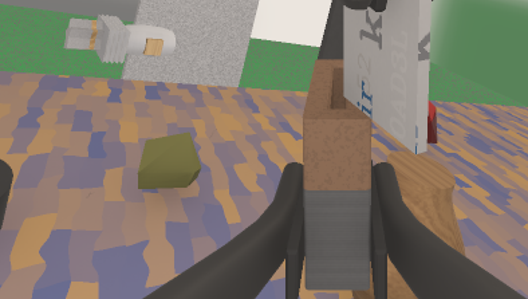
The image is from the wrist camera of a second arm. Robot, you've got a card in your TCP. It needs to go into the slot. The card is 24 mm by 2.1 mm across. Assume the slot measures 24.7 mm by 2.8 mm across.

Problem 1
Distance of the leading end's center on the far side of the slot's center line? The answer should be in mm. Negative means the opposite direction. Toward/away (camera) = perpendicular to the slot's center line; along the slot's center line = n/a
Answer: -18

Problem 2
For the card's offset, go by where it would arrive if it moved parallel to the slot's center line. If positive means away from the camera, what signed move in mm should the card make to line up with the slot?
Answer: +18 mm

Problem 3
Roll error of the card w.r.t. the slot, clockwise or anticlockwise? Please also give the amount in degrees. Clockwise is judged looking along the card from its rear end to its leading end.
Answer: Anticlockwise, 27°

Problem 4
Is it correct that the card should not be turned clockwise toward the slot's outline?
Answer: No
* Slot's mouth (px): (338, 83)
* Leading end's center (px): (379, 120)
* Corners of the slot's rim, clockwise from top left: (333, 65), (344, 65), (344, 107), (330, 107)
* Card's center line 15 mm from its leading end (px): (380, 38)

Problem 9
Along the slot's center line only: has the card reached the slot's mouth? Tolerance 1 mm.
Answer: Yes
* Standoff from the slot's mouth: 0 mm
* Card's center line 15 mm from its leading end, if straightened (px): (380, 38)
